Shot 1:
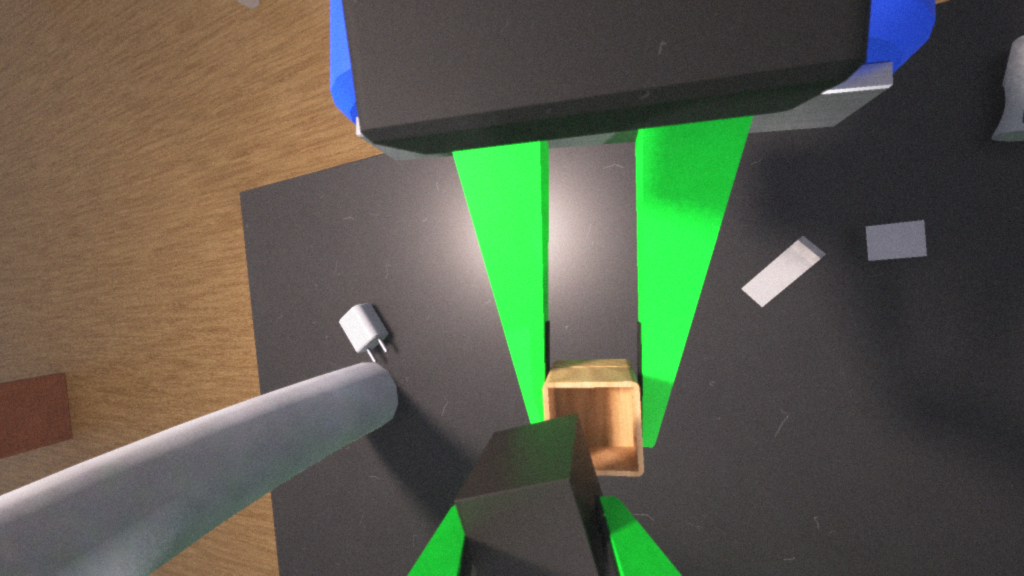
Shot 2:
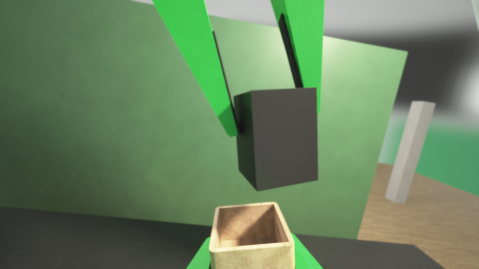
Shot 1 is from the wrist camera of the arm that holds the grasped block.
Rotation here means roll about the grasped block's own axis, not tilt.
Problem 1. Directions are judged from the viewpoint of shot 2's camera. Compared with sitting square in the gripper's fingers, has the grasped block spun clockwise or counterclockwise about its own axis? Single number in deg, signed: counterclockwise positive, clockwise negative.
14
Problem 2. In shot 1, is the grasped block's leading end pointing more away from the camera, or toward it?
away
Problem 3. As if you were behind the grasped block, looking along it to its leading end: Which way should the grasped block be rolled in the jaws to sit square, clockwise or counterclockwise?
clockwise
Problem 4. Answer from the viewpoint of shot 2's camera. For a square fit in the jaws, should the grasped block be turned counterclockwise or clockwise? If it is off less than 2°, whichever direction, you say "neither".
clockwise
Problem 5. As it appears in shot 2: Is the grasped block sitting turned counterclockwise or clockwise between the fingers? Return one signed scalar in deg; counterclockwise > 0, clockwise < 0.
14
